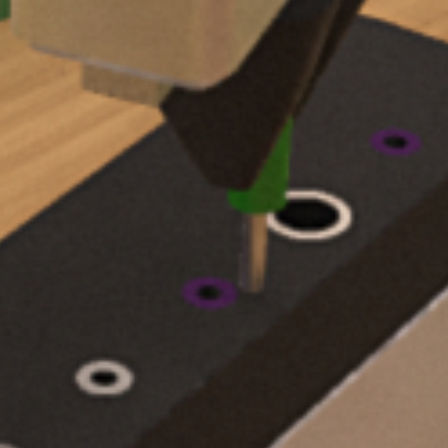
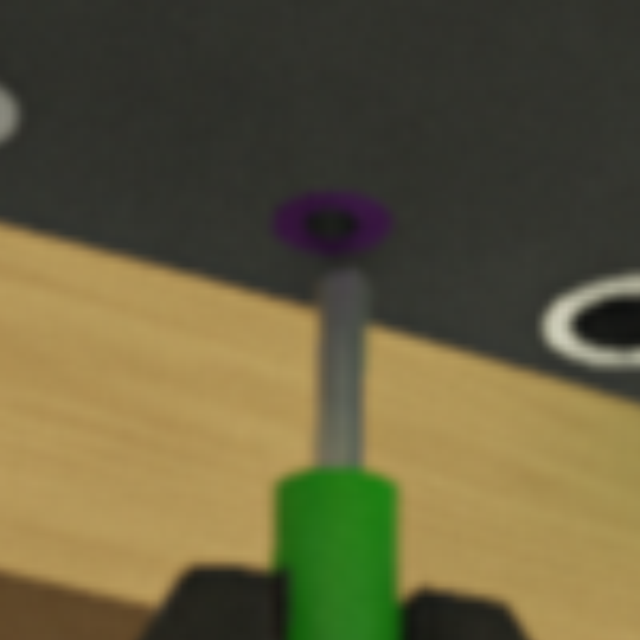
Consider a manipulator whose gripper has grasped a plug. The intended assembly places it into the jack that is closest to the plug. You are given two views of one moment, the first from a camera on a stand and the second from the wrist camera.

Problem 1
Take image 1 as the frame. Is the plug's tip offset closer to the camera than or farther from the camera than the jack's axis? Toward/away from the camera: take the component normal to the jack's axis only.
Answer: farther
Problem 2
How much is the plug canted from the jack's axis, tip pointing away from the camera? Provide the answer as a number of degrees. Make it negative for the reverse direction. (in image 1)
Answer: 2
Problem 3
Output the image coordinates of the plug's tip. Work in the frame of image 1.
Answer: (251, 288)
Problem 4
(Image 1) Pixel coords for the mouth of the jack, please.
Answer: (209, 292)
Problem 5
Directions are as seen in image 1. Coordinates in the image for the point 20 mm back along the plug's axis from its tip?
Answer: (257, 187)
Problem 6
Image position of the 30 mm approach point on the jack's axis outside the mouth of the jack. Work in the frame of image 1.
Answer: (216, 137)
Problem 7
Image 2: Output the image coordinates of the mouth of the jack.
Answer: (331, 223)
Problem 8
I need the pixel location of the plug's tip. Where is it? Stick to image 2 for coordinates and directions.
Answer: (343, 277)
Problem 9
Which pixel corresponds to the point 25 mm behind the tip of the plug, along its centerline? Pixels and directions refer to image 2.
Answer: (334, 580)
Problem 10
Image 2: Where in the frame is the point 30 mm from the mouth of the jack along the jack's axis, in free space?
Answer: (331, 605)
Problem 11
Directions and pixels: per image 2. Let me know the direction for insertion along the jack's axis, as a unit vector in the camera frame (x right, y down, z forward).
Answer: [-0.03, -0.94, 0.33]
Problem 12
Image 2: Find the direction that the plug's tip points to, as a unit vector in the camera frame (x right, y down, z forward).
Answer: [0.00, -0.95, 0.32]
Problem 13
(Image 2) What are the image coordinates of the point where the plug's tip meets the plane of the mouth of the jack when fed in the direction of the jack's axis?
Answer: (343, 268)
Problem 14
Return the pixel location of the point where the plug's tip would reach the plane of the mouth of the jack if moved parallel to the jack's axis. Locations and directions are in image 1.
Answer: (251, 292)
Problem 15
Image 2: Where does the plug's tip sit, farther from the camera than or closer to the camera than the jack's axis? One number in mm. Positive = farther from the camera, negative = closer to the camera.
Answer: 6.8
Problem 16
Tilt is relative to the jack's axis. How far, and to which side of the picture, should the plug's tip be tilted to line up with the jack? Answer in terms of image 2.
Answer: 2° to the left
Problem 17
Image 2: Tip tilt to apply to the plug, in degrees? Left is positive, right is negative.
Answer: +2°
